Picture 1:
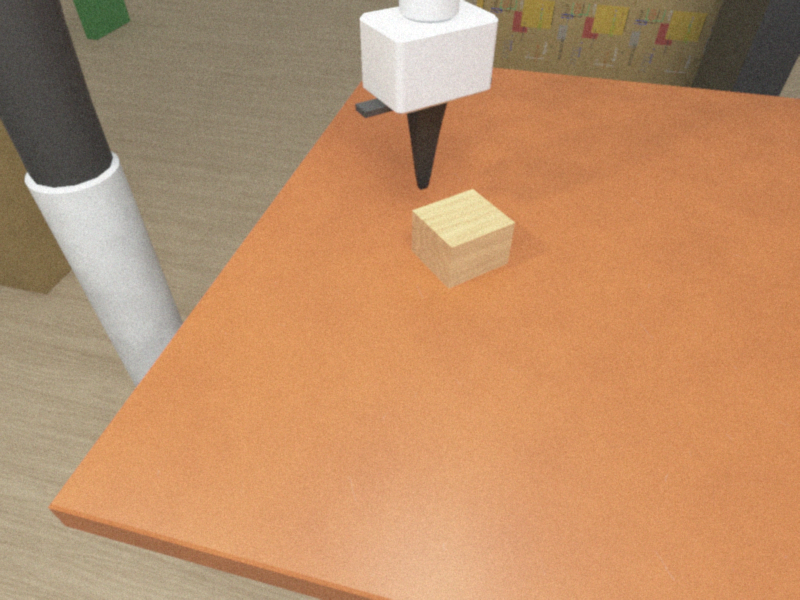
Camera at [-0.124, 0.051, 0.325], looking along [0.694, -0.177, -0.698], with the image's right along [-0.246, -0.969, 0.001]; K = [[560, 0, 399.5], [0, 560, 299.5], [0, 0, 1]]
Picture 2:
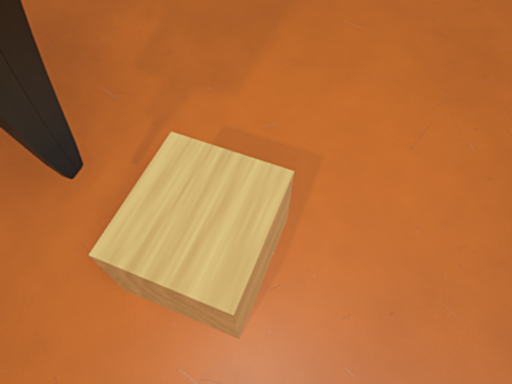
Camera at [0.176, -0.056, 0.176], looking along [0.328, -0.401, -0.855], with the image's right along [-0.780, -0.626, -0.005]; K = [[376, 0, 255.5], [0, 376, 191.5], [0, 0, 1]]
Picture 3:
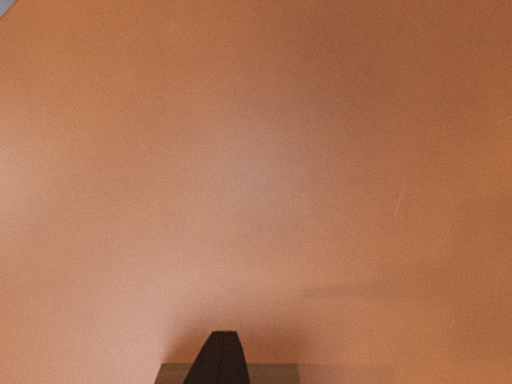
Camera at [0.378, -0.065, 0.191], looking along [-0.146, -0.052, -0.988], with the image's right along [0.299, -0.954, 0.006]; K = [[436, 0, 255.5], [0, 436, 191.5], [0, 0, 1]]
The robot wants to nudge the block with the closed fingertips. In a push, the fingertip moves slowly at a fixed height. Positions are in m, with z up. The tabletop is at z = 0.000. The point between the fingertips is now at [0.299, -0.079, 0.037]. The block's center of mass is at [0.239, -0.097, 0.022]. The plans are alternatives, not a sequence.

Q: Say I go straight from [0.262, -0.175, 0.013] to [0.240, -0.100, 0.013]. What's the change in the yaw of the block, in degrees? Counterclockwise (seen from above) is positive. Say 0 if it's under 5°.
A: 0

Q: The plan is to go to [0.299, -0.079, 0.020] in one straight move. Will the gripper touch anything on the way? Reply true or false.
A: false

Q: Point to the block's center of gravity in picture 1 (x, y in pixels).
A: [461, 237]

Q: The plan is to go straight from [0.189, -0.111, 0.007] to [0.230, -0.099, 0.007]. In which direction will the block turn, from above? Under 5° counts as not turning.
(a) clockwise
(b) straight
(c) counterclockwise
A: b

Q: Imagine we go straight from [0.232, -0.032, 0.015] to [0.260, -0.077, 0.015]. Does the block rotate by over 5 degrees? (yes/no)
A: yes

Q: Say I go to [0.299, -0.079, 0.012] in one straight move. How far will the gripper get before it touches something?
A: All the way
